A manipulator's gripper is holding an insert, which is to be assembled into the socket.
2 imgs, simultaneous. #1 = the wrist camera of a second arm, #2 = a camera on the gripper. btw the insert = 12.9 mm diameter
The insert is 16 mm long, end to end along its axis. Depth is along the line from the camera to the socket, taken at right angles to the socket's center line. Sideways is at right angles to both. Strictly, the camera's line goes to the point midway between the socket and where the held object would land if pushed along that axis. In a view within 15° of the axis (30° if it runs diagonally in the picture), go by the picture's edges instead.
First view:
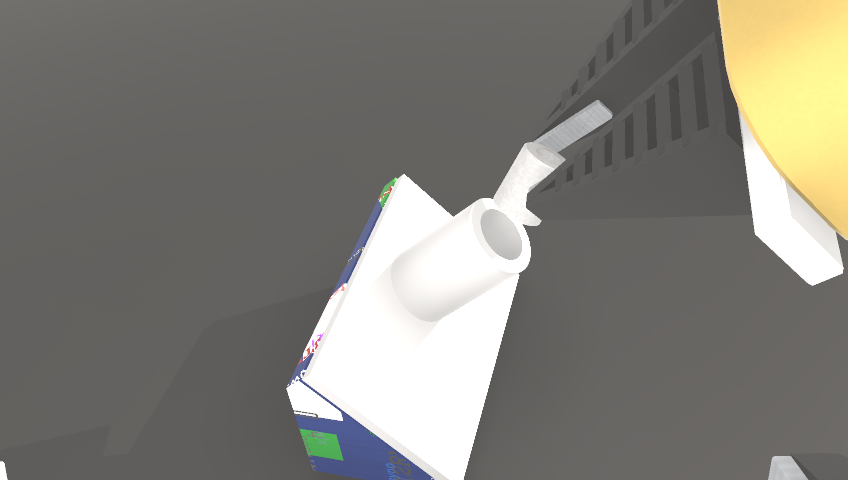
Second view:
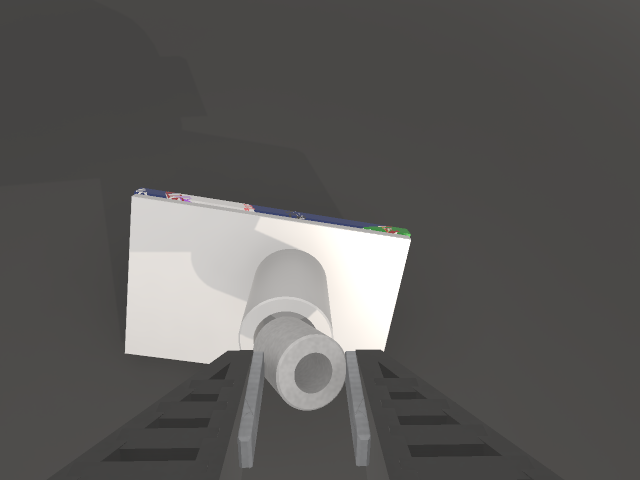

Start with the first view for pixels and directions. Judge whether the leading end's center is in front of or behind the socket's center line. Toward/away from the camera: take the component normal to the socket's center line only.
in front

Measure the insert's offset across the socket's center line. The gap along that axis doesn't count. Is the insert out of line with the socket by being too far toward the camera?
Yes

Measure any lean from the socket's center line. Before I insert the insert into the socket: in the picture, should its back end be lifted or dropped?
Dropped

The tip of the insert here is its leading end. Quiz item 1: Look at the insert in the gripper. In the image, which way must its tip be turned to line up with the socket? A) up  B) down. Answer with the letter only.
A

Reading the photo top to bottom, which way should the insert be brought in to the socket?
Toward the bottom

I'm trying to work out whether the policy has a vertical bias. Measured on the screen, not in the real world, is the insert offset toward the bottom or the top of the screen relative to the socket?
Top
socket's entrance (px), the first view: (501, 234)
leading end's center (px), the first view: (516, 209)
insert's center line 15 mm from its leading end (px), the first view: (547, 158)
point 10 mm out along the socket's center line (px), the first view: (530, 216)
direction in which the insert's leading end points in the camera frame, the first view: [-0.43, 0.78, 0.45]
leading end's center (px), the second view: (284, 348)
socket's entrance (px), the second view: (286, 340)
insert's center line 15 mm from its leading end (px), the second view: (312, 371)
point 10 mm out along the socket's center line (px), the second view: (284, 366)
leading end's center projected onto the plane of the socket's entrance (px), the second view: (286, 326)
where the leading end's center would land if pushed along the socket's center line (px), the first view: (491, 226)
